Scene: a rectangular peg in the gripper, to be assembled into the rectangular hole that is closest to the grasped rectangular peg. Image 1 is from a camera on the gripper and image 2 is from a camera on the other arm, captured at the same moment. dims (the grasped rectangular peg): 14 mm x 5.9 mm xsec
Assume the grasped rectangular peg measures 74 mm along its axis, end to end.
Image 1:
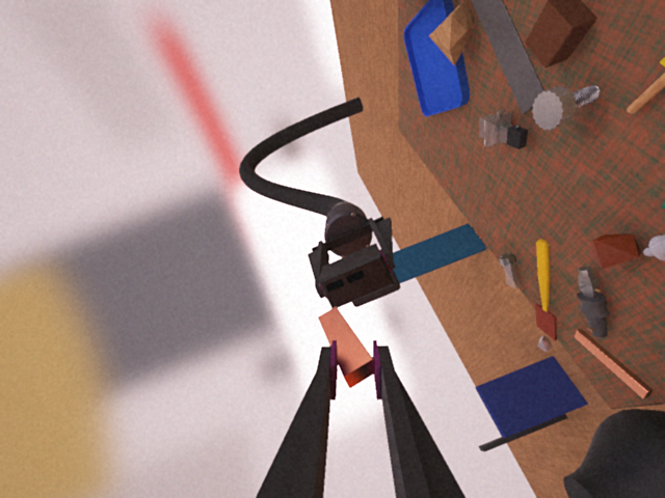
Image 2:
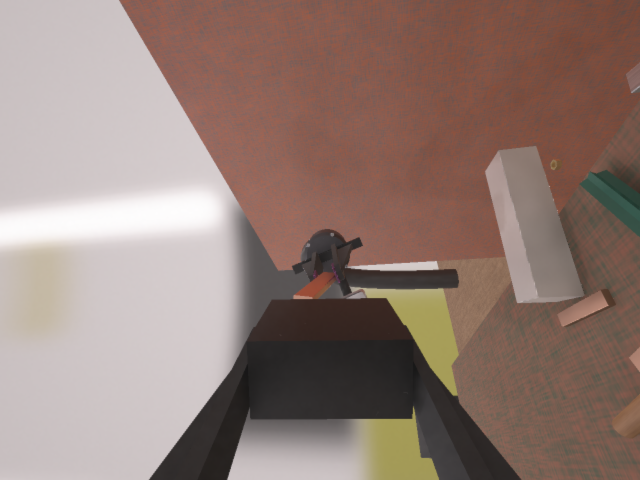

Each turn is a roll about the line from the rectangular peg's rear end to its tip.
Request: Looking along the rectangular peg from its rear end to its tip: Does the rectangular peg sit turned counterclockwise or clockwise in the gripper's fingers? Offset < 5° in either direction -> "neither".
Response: counterclockwise
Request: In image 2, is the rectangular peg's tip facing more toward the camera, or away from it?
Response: toward
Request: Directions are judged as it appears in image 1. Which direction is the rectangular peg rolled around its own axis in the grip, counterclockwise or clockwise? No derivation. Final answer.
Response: counterclockwise
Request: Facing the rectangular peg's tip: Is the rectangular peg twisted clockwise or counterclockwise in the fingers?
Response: clockwise
